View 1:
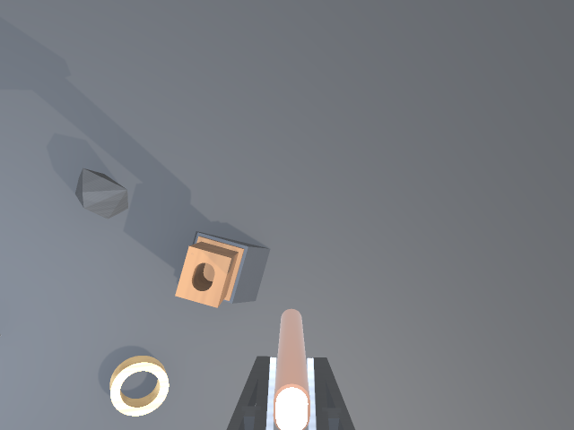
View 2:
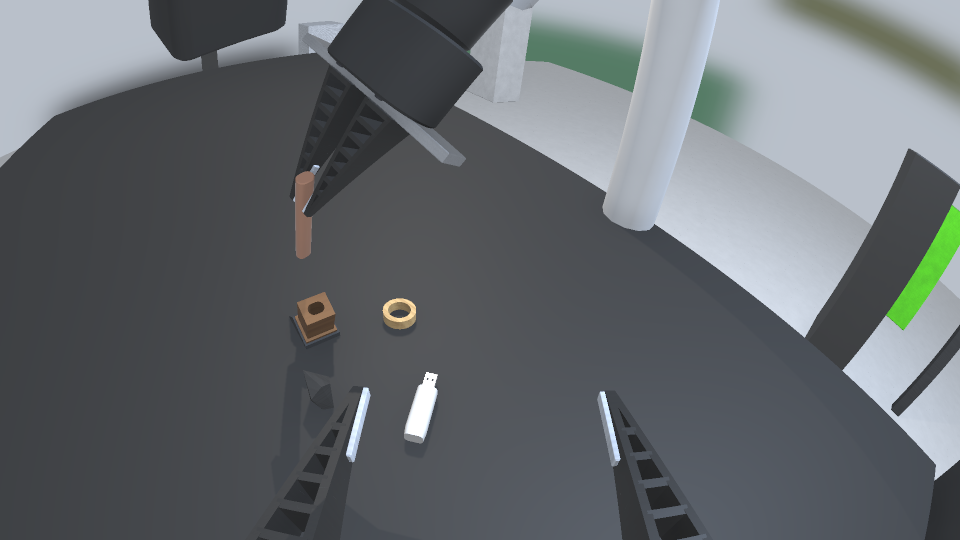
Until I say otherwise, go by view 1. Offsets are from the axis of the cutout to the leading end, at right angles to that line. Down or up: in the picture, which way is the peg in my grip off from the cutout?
down
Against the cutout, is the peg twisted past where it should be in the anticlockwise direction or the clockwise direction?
anticlockwise
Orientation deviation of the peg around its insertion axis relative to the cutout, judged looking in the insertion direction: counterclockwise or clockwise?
counterclockwise
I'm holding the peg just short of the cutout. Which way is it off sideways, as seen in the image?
Right.
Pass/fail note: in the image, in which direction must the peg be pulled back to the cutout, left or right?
Left
